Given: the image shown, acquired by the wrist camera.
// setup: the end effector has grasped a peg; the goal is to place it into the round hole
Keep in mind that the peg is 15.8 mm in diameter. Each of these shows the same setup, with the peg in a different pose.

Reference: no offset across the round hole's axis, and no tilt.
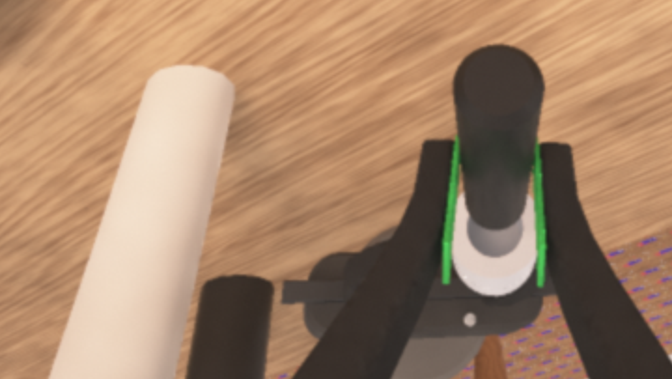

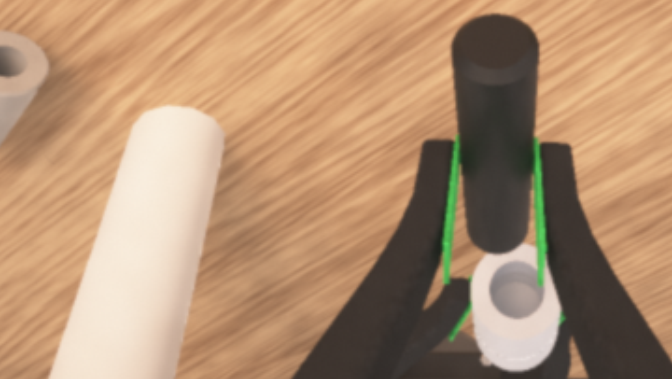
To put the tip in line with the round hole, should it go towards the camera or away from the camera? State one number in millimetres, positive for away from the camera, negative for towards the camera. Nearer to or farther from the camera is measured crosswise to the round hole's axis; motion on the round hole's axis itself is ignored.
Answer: 1.3
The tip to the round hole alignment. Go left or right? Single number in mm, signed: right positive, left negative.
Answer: 5.4
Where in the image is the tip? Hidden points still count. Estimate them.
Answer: (497,225)
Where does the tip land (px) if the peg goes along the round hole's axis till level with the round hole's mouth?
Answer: (498,293)

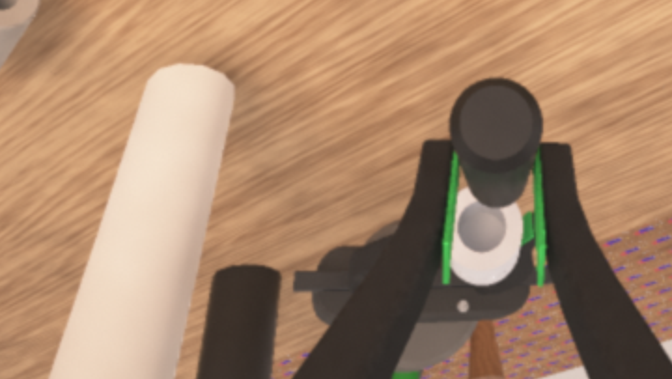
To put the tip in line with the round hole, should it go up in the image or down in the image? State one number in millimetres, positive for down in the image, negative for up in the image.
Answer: -0.9
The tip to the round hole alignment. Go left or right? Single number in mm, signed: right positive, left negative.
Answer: -4.6
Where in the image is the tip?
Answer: (497,176)
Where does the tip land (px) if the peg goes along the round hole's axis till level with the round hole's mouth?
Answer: (495,228)

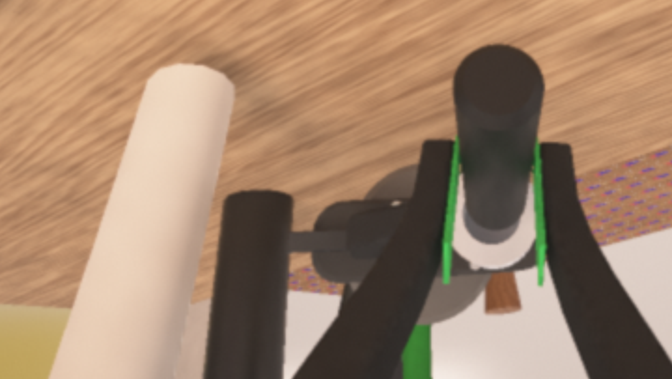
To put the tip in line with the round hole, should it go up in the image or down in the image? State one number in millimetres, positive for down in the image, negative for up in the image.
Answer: 1.5
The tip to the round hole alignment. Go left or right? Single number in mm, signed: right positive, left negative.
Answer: -1.4
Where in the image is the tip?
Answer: (495,199)
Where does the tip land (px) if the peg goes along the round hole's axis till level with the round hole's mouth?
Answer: (496,207)

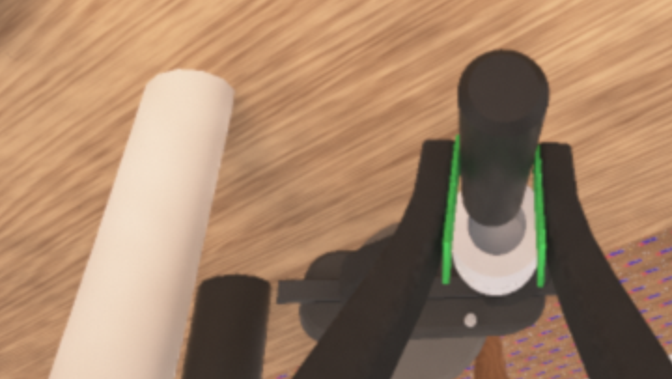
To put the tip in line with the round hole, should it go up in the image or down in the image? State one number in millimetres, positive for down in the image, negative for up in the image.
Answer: 2.1
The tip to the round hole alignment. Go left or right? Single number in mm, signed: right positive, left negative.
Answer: 1.4
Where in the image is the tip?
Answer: (492,196)
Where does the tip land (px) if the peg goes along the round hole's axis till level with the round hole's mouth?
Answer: (492,215)

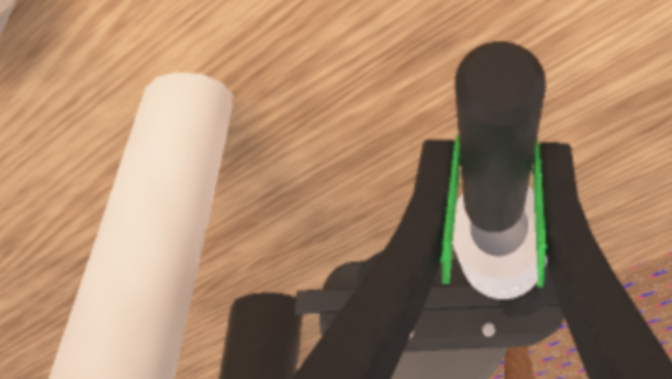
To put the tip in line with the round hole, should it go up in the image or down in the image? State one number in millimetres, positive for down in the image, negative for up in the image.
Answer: 0.1
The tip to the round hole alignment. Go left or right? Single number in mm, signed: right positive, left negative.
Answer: 0.2
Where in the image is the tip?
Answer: (494,202)
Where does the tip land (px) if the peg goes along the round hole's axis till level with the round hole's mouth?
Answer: (498,224)

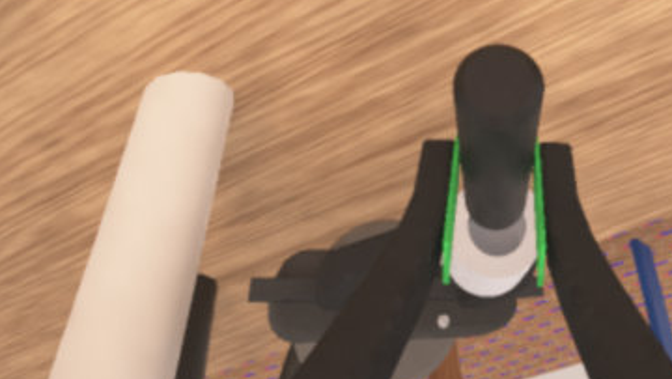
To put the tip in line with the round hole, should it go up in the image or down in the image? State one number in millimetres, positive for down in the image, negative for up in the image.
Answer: 1.2
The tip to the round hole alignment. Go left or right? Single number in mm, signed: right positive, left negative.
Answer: 2.5
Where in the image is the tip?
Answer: (495,199)
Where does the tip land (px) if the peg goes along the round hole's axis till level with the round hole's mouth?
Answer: (488,220)

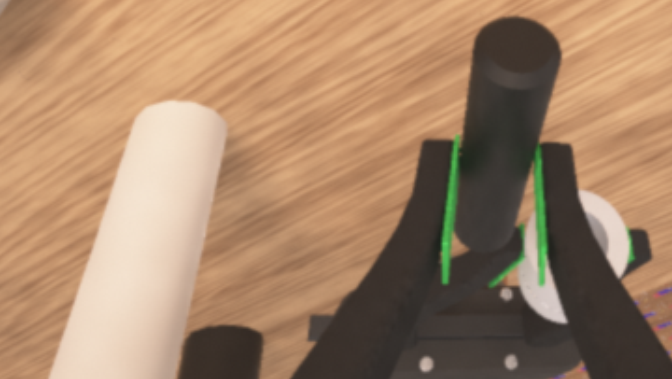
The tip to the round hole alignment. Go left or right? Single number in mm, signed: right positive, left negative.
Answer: 24.4
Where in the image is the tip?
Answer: (482,223)
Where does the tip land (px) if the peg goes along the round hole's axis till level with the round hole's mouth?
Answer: (481,237)
